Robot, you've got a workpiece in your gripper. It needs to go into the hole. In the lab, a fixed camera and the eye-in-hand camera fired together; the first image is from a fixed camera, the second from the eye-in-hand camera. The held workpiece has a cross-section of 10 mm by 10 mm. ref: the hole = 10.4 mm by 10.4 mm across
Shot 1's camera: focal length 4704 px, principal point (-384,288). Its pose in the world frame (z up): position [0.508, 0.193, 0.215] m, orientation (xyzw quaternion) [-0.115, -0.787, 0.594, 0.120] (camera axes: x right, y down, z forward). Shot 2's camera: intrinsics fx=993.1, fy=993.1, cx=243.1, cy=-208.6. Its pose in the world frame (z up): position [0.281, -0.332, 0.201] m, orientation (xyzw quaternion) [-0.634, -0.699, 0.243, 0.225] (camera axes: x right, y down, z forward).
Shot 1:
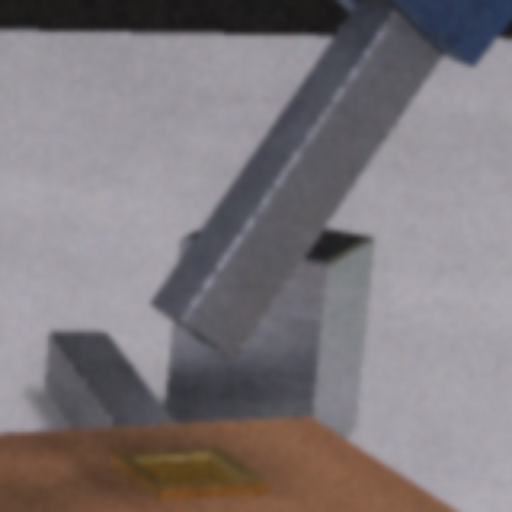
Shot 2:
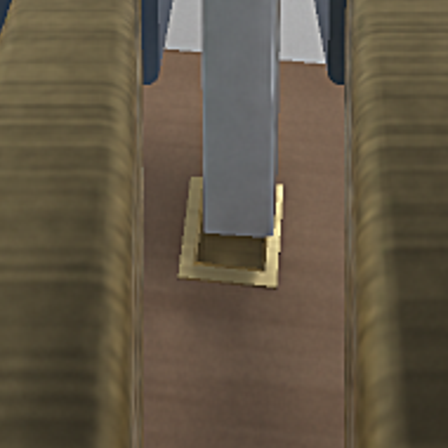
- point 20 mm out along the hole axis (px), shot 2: (231,191)
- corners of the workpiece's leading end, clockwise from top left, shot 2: (211,186), (277,190), (273,237), (202,232)
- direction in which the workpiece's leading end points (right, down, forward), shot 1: [-0.57, 0.82, -0.02]
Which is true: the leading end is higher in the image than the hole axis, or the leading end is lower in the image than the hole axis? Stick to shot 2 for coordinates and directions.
lower
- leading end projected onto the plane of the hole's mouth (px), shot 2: (240,246)
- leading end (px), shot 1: (191,331)
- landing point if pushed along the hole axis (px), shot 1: (178,472)
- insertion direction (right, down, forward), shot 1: [-0.05, 0.96, 0.27]
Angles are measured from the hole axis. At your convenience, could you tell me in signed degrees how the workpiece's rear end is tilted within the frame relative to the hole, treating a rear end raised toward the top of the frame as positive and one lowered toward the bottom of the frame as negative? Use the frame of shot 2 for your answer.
+35.4°
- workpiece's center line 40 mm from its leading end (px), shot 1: (366,78)
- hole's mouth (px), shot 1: (190,468)
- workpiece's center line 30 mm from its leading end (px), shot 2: (242,25)
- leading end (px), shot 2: (241,211)
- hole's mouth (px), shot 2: (232,229)
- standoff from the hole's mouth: 19.3 mm
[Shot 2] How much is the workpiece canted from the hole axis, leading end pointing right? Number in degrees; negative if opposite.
-0.1
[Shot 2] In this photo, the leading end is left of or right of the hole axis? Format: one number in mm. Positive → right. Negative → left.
1.3
